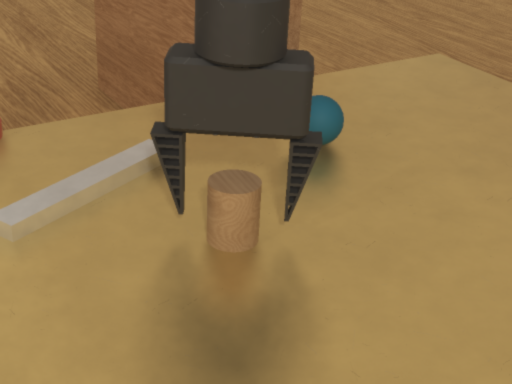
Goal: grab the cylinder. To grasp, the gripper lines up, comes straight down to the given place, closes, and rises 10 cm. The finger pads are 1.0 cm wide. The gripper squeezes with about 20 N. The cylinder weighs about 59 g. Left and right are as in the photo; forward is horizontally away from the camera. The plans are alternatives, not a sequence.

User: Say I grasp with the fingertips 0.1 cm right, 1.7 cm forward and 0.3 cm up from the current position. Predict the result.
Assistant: It slips out as the fingers close.

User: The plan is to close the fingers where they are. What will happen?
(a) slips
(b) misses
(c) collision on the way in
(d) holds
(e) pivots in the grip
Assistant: d

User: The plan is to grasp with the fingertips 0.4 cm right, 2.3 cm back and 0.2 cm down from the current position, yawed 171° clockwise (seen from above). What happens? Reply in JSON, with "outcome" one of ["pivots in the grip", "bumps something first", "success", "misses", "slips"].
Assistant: {"outcome": "success"}
